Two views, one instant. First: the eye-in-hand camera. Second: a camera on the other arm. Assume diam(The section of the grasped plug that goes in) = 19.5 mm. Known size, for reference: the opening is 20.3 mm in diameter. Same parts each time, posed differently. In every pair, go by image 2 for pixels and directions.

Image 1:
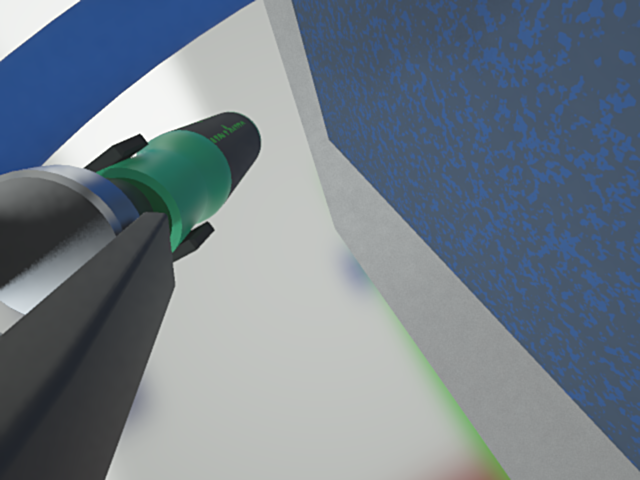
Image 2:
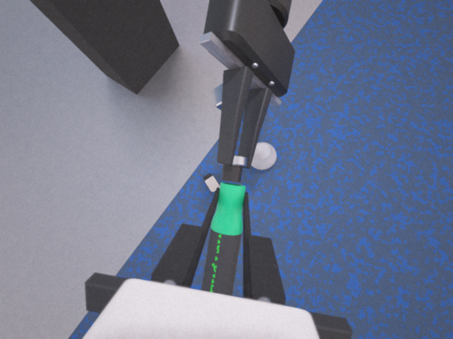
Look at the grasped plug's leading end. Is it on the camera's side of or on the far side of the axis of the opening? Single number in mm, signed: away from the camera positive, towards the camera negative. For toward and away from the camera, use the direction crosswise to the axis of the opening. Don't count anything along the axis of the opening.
0
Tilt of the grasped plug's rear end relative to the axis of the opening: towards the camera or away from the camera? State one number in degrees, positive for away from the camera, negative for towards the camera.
3
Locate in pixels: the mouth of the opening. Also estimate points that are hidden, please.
(233, 184)
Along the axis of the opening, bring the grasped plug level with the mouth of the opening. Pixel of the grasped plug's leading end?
(230, 184)

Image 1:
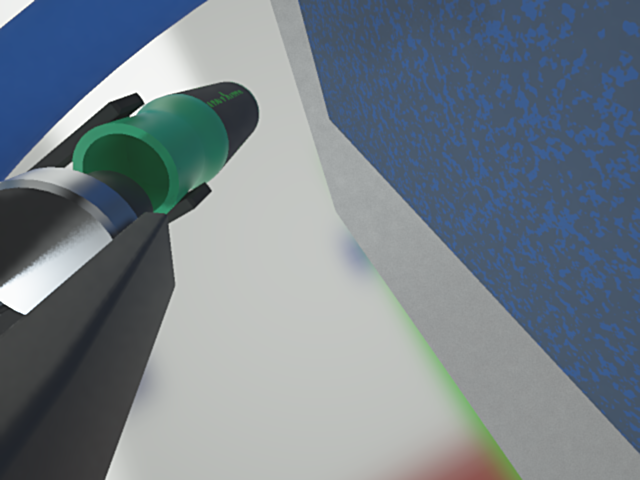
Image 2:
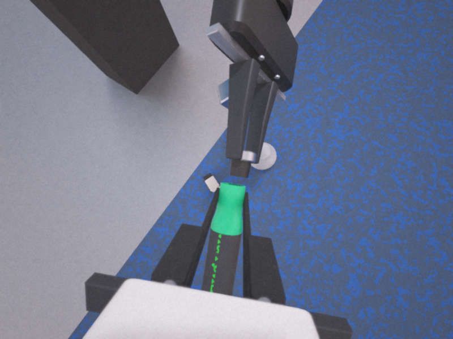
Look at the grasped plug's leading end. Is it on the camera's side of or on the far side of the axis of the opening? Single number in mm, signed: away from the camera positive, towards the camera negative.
-3
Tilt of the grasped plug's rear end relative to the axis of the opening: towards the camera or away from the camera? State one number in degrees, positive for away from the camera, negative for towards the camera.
0
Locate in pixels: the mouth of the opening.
(233, 184)
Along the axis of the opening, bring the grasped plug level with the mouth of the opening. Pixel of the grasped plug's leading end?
(237, 185)

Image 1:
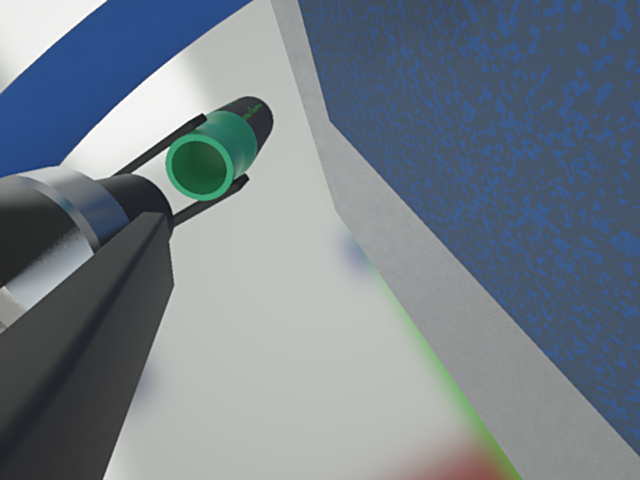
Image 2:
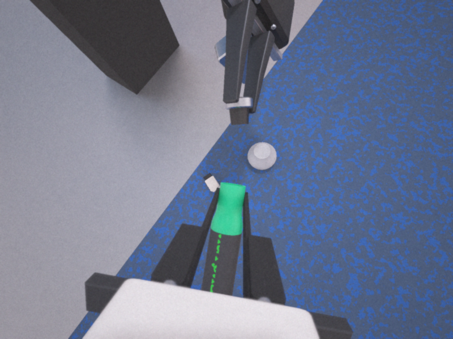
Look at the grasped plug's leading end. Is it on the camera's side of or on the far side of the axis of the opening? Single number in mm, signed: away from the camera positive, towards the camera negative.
6
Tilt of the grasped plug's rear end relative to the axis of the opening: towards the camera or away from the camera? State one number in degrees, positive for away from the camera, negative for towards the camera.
-14
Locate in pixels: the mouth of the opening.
(233, 184)
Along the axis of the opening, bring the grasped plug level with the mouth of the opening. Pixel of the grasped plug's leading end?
(230, 183)

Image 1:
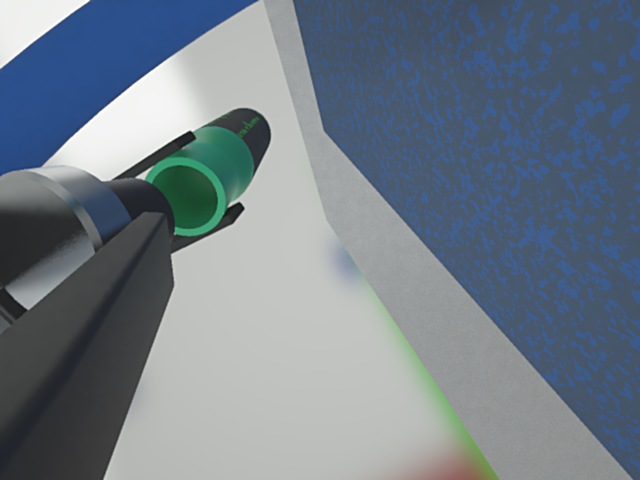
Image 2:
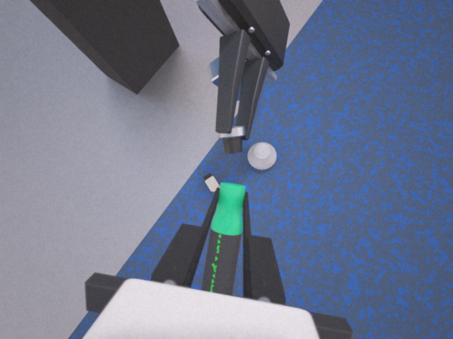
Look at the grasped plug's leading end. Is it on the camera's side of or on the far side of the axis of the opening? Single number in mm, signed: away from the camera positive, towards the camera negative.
3
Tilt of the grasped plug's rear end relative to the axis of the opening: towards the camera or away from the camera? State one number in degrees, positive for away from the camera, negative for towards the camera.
-14
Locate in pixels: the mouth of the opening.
(233, 184)
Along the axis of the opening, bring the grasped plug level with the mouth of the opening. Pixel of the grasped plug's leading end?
(228, 183)

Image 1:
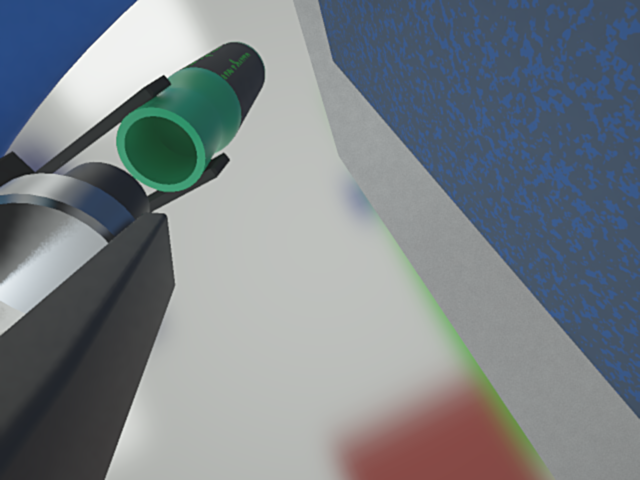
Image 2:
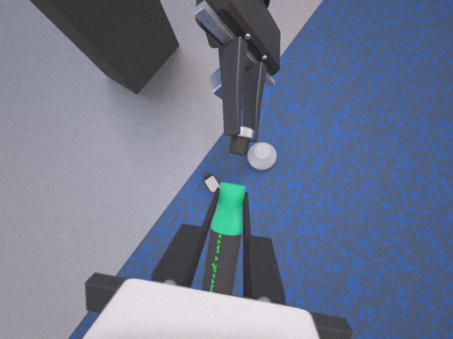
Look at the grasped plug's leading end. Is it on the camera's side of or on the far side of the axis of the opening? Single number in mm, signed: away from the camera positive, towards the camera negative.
-2
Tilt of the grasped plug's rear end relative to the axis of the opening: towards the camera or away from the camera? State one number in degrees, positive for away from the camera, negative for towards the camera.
1
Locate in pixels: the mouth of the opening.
(233, 184)
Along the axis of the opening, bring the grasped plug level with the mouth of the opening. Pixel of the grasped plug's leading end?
(232, 184)
